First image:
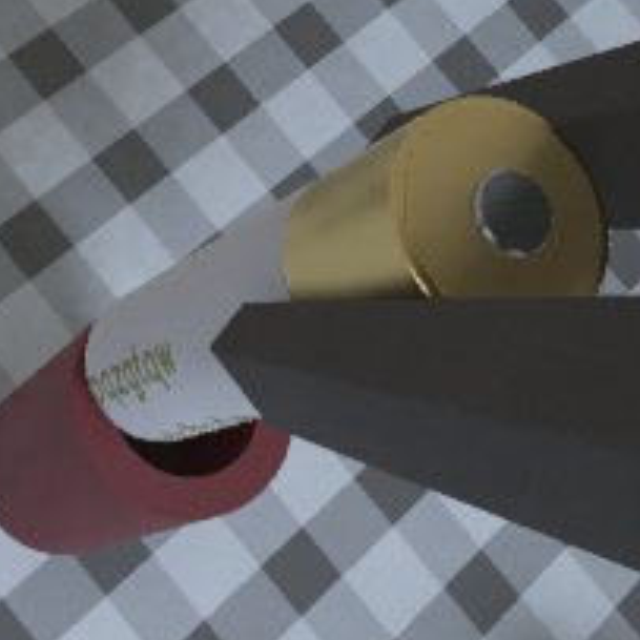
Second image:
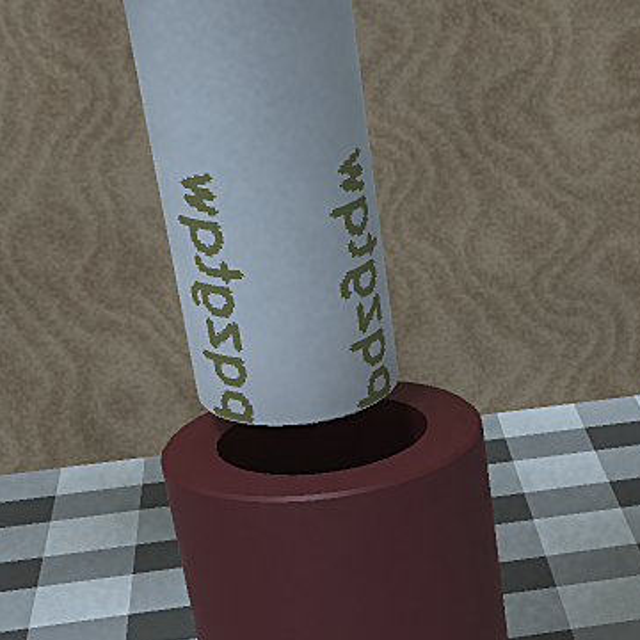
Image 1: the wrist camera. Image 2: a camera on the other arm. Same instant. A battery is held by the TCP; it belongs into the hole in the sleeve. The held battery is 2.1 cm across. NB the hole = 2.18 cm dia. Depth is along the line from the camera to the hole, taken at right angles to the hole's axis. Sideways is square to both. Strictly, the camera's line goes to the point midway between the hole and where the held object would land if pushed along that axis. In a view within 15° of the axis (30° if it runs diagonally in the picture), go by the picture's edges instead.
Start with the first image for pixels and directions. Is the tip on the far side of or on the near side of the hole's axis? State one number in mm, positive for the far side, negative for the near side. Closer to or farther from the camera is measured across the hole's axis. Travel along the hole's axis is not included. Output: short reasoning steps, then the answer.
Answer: The first image: tip at [156, 365], hole at [185, 399]
The second image: tip at [299, 386], hole at [322, 433]
Let g be the gap along the axis, d the offset away from the first image's camera, and s the offset downward in the first image
s ≈ -6.0 mm
In the first image it looks -1.2 mm out along the axis: 0.42 g + 0.91 d + 0.04 s = -1.2
In the second image it looks 5.3 mm out along the axis: 0.94 g - 0.06 d - 0.35 s = 5.3
Solving: g = 3.2 mm, d = -2.6 mm
Answer: -2.6
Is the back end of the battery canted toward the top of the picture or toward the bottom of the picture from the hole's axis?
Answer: Down
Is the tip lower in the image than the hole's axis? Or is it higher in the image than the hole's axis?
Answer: Higher
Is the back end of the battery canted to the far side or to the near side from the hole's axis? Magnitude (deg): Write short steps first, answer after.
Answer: If it were straight, the battery would be seen about 25° from end-on
It's seen about 26° from end-on
Its back end leans 26 - 25 = 1° to the far side, so its tip points to the near side
Answer: Far side, 1 degree
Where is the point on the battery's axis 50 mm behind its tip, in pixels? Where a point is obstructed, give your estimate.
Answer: [364, 276]
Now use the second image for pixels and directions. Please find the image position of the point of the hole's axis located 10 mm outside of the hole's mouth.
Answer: [307, 342]
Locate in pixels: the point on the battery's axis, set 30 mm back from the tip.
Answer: [255, 103]
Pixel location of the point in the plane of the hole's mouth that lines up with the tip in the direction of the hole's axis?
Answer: [304, 414]
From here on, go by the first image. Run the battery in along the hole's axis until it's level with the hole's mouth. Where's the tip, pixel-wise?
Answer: [148, 371]
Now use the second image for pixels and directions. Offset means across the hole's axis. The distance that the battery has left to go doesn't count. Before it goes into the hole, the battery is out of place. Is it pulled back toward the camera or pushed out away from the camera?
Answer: Pushed out
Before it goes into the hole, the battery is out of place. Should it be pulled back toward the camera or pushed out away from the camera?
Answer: Pulled back
